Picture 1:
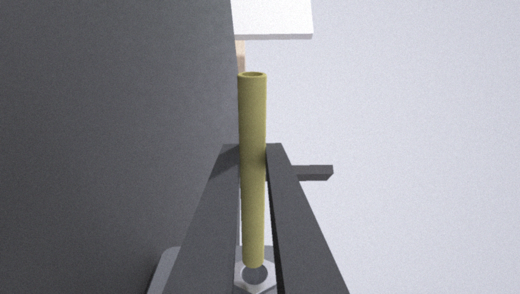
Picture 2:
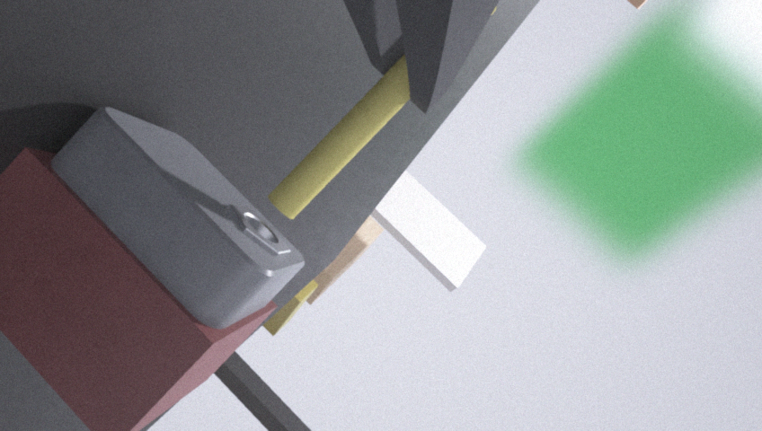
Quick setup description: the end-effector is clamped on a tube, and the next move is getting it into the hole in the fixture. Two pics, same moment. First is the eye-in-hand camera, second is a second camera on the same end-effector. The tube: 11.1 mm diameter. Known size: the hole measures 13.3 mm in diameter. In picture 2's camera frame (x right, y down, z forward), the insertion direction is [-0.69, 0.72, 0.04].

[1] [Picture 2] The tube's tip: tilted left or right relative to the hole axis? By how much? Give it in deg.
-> left, 1°
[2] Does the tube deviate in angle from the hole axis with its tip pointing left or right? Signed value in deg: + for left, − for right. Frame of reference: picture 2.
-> 1
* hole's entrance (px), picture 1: x=254, y=273
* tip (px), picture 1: x=253, y=259
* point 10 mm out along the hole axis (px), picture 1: x=253, y=259
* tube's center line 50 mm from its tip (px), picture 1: x=252, y=175
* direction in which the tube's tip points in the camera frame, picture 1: [0.00, 0.90, 0.43]
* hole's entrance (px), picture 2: x=261, y=228
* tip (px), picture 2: x=280, y=207
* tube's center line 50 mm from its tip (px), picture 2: x=387, y=96
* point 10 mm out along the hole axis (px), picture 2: x=282, y=205
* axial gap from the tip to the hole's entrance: 9 mm
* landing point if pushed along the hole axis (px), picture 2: x=261, y=227
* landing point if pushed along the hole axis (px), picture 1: x=253, y=272
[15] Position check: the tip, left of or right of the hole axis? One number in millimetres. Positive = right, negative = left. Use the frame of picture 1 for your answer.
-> 0
